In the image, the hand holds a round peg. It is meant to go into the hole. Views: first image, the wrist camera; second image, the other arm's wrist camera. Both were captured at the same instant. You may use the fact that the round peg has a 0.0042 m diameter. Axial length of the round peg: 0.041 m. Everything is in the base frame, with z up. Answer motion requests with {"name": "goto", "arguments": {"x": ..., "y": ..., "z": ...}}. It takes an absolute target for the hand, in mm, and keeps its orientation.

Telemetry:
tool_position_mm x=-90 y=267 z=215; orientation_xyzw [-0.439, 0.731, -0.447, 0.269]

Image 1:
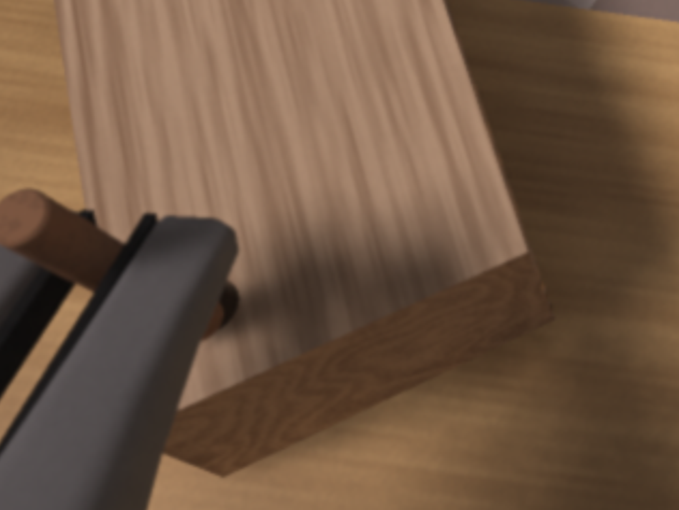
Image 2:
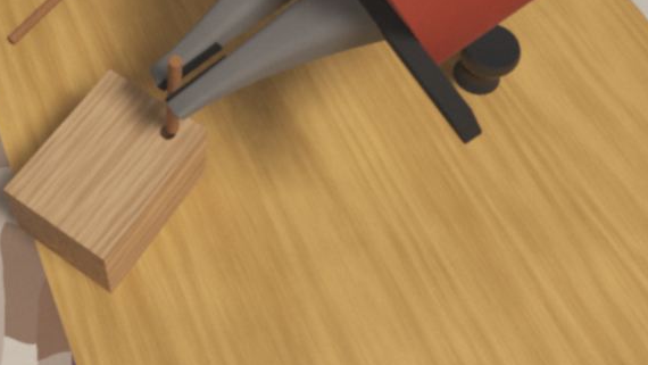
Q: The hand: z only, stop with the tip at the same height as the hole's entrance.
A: {"name": "goto", "arguments": {"x": -90, "y": 267, "z": 214}}
